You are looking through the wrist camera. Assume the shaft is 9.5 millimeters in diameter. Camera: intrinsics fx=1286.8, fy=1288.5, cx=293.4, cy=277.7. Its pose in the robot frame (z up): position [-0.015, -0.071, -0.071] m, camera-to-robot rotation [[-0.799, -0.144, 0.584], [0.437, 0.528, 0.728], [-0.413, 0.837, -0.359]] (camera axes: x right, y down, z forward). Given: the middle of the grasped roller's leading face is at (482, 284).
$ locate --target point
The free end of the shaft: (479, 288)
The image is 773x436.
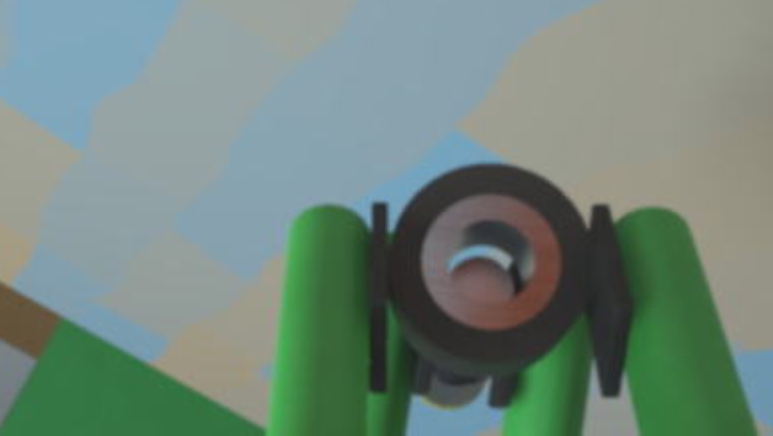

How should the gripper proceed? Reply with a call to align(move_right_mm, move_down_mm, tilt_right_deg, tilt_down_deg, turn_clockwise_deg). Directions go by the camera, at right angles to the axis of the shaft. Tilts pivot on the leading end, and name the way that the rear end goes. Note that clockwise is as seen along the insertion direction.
align(-0.4, 0.5, 0, 0, 0)
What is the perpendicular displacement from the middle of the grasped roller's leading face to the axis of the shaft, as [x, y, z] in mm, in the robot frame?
[0.2, 0.0, 0.6]
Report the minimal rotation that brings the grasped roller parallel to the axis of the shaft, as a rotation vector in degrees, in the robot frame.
[0, 0, 0]
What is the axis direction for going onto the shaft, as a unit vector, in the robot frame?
[0.49, 0.85, -0.20]
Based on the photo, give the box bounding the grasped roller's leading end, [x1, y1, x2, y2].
[387, 193, 577, 378]
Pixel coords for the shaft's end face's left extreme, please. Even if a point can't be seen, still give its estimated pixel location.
(446, 288)
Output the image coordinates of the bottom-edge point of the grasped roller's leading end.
(485, 378)
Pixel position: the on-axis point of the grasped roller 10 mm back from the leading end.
(488, 268)
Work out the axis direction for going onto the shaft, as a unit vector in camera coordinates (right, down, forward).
[0.06, 0.21, 0.98]
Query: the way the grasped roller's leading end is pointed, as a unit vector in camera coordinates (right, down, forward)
[0.06, 0.22, 0.97]
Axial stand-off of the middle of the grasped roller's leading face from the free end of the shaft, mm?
Unclear when looking along the axis: about 0 to 16 mm. A side view would help.
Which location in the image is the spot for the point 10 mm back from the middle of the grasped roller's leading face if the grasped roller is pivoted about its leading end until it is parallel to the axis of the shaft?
(488, 269)
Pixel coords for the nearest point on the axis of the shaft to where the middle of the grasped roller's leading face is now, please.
(479, 288)
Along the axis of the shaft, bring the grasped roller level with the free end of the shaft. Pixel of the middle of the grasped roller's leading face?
(482, 284)
